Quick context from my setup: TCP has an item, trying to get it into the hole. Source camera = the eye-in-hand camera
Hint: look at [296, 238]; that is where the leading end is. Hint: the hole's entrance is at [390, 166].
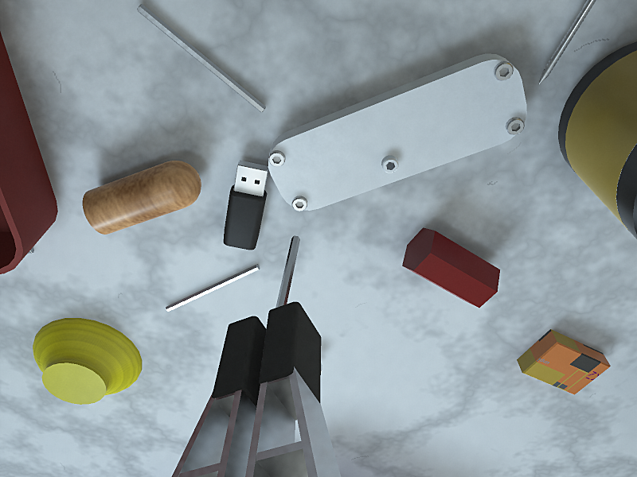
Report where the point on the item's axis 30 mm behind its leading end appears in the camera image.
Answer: [282, 298]
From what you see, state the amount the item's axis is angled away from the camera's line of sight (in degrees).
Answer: 38°
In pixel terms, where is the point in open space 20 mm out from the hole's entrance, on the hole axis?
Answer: [396, 191]
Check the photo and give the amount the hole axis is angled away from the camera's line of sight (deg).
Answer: 27°
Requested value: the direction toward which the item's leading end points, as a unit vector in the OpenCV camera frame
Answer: [0.10, -0.61, 0.79]
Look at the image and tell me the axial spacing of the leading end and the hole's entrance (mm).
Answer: 28 mm
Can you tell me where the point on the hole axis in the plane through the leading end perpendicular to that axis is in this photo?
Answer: [399, 203]
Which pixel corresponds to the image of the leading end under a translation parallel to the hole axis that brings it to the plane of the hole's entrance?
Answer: [299, 199]
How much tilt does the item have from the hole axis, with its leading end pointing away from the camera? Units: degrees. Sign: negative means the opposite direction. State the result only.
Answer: -3
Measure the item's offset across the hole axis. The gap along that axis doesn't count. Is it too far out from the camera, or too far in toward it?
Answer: Too far out from the camera, 12 mm.
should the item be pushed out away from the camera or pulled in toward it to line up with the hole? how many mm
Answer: pulled in toward the camera, 12 mm
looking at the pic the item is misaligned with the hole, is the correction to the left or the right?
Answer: to the right
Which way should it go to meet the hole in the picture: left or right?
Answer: Right
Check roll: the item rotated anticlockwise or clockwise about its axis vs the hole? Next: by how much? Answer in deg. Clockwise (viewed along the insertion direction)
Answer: Unclear from this view: somewhere between 23° clockwise and 10° anticlockwise. A closer look or another angle would help.
